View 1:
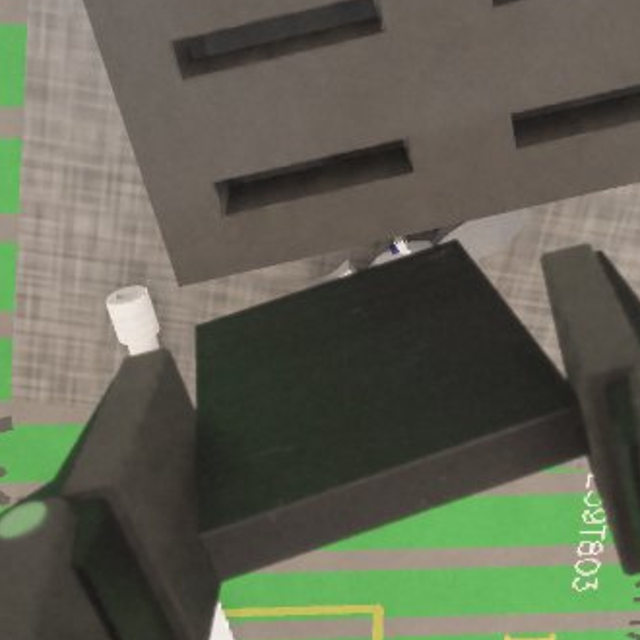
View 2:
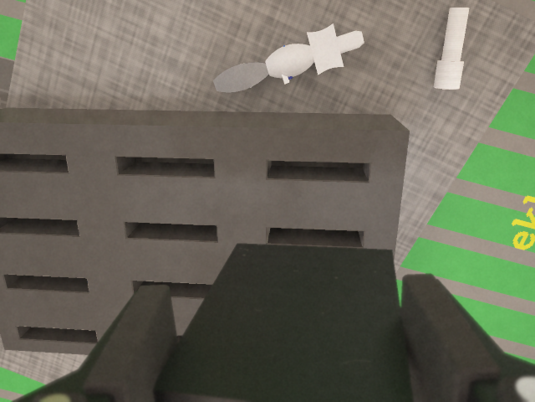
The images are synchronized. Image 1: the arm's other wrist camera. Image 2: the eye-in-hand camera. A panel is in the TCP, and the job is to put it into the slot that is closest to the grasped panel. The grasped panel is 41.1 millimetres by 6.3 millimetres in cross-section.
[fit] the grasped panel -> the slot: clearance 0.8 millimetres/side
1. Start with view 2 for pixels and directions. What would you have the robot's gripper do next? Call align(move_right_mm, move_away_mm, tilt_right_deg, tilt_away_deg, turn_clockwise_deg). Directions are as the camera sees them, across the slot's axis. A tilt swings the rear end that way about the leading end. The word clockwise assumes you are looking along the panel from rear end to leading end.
align(3.1, -2.9, 7, -1, 3)
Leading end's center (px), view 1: [332, 299]
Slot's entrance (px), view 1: [314, 178]
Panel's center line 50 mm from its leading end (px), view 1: [396, 480]
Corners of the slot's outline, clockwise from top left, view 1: [213, 183], [406, 139], [413, 173], [223, 216]
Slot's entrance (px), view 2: [317, 171]
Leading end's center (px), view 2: [312, 256]
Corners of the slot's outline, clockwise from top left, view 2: [267, 160], [370, 163], [368, 181], [267, 178]
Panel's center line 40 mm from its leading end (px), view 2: [288, 362]
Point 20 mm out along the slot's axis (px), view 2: [318, 186]
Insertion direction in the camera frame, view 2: [0.08, -0.35, 0.93]
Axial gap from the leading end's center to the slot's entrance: 6.99 cm
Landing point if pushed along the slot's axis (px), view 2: [310, 178]
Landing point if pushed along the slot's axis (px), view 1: [323, 161]
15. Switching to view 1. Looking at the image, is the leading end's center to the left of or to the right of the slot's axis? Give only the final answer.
Right
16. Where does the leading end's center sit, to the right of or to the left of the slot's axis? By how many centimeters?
Right, 0.22 cm
